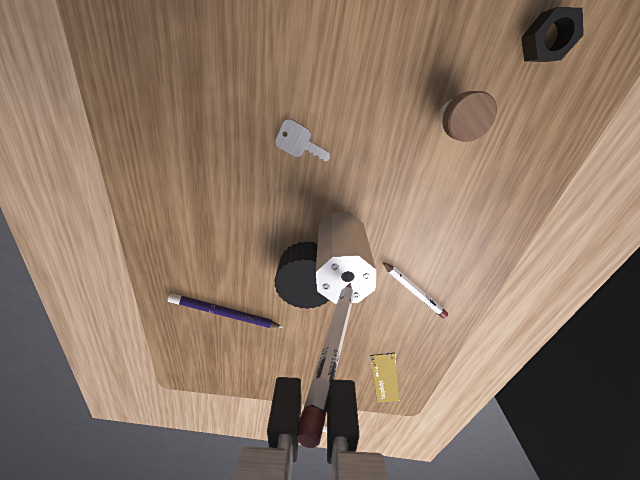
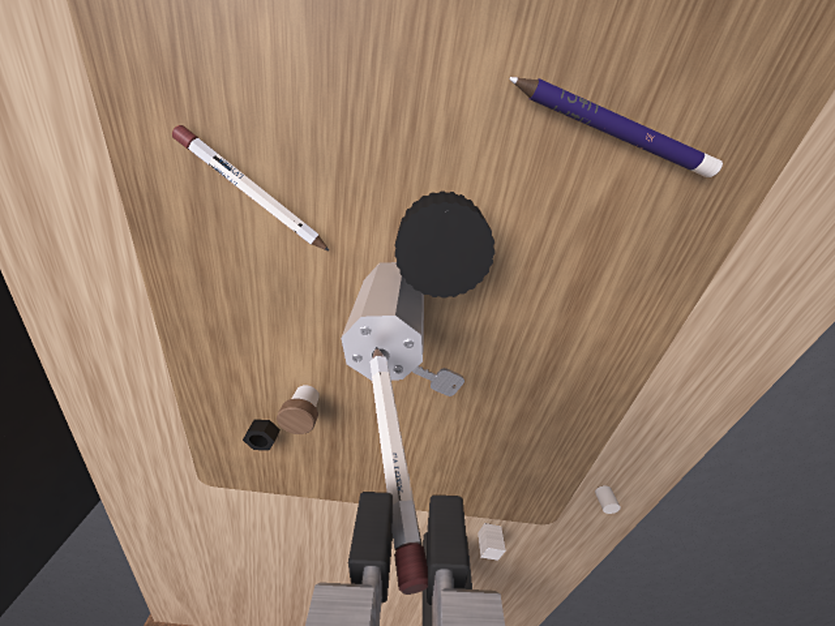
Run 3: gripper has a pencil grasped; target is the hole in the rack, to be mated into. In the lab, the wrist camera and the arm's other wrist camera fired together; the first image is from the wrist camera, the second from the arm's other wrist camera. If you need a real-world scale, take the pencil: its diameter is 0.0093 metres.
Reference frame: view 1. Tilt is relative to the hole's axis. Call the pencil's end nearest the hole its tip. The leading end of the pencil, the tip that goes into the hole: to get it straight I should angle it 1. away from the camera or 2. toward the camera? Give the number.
2
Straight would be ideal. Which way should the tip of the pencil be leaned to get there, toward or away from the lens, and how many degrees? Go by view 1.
Toward the lens, 8°
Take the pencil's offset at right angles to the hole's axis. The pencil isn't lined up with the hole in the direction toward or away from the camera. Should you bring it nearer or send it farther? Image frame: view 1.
Nearer
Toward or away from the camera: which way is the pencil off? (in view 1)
Away from the camera
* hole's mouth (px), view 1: (347, 276)
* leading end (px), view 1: (350, 283)
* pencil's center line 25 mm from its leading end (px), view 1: (344, 304)
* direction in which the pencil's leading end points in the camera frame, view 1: [0.25, -0.39, 0.89]
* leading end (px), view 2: (376, 347)
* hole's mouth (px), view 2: (380, 355)
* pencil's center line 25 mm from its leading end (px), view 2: (382, 382)
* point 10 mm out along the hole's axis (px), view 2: (378, 367)
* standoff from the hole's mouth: 0.3 mm
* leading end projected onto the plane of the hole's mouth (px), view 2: (376, 347)
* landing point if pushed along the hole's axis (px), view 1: (350, 283)
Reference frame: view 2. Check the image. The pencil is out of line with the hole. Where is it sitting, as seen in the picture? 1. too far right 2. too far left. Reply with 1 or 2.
2
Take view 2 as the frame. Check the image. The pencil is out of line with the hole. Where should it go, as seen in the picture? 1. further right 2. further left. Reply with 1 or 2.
1
